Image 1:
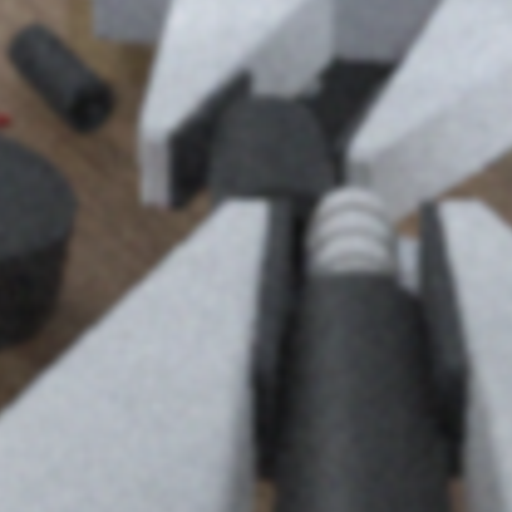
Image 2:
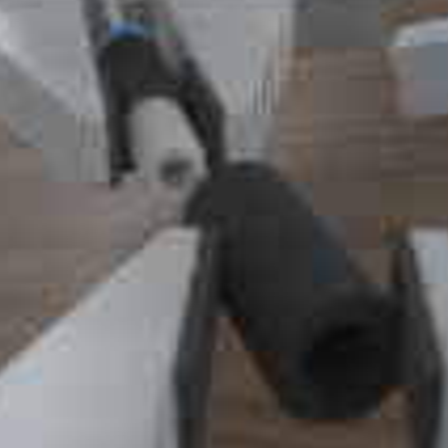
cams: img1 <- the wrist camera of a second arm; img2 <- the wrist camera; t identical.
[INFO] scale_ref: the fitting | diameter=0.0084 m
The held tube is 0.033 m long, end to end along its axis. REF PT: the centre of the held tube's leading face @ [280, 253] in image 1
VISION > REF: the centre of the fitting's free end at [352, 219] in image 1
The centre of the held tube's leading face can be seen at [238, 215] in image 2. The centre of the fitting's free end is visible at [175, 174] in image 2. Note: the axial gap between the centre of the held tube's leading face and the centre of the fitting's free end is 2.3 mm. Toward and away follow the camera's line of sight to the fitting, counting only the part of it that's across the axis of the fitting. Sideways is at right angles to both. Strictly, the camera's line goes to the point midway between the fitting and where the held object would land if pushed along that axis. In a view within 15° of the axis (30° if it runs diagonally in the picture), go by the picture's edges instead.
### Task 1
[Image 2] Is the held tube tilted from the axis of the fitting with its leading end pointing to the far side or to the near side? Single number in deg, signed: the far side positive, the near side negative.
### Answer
-5

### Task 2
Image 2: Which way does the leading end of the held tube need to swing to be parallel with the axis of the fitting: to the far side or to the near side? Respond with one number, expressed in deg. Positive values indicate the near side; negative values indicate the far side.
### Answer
-5

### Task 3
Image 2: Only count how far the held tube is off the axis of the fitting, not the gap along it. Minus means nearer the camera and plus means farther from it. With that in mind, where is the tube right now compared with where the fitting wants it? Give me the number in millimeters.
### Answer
+7.3 mm

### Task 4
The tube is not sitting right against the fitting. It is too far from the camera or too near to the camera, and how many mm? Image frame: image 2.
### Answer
Too far from the camera, by 7.3 mm.

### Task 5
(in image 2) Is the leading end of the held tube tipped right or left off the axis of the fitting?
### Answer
left

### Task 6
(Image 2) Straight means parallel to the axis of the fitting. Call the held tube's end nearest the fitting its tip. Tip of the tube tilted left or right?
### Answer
Left
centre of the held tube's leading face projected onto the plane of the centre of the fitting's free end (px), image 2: [234, 208]
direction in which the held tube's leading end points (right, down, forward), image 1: [0.11, 0.23, -0.97]
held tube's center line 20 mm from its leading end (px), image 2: [295, 295]
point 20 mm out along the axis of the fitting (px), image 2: [202, 240]
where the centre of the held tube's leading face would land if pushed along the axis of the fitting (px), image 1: [279, 264]
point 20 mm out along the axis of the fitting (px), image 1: [349, 141]
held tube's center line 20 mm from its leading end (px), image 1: [271, 183]

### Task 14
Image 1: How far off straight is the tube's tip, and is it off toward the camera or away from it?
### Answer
4°, toward the camera
